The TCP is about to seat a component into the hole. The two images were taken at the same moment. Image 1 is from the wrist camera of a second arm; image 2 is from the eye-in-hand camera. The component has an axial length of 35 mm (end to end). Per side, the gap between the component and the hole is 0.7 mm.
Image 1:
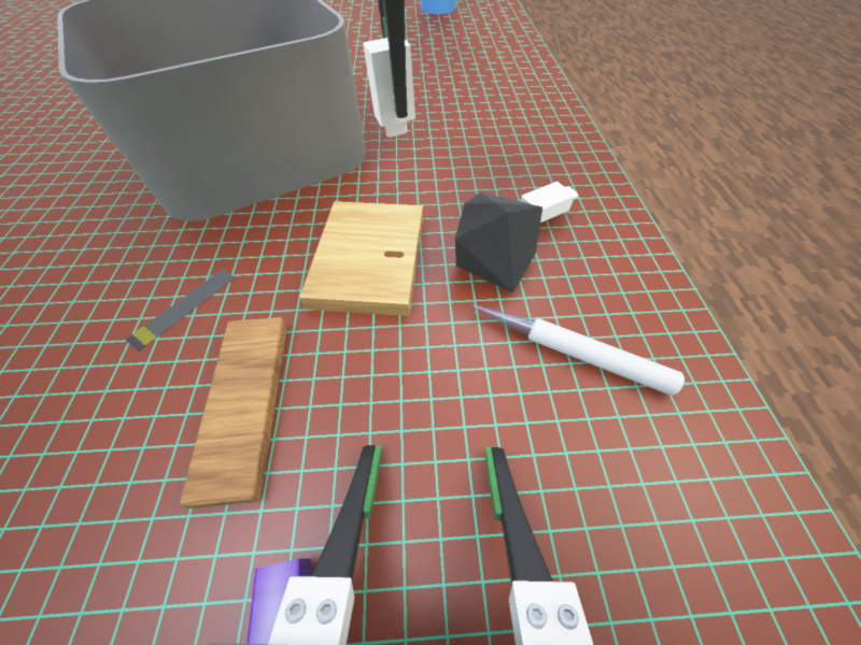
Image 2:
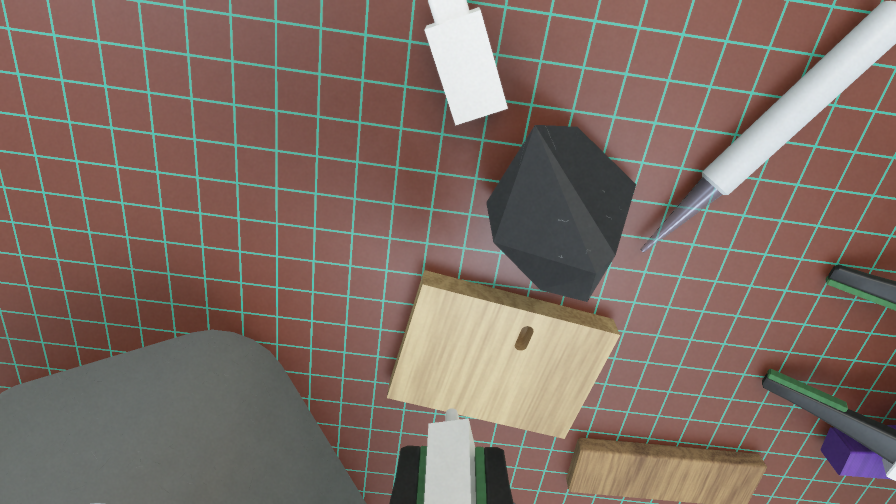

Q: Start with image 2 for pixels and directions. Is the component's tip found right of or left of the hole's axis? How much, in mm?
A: 24.7 mm left
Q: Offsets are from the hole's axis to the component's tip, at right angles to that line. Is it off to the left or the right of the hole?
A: left
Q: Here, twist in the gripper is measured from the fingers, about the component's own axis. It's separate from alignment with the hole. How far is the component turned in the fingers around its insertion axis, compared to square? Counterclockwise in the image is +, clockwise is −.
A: 11°
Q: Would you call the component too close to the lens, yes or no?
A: Yes
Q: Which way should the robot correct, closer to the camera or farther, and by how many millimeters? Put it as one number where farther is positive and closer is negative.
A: +12.5 mm
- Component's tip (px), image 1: (396,133)
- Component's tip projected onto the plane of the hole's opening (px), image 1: (404,221)
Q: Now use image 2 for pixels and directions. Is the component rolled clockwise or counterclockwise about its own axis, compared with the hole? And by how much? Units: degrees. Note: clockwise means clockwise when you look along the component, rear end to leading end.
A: 27 deg counterclockwise
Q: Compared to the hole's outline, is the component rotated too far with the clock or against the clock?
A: against
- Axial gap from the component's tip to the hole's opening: 52.1 mm
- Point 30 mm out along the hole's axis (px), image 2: (533,394)
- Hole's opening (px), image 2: (524,338)
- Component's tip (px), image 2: (453,420)
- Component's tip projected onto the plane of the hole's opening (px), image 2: (454,315)
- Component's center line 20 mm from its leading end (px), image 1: (391,86)
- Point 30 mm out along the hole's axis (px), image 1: (388,209)
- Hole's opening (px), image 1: (394,254)
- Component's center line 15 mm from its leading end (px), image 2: (453,464)
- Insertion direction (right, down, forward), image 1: [0.00, 0.56, 0.83]
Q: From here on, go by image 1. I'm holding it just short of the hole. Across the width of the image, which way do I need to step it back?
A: To the left.
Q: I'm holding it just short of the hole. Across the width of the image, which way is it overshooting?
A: To the right.
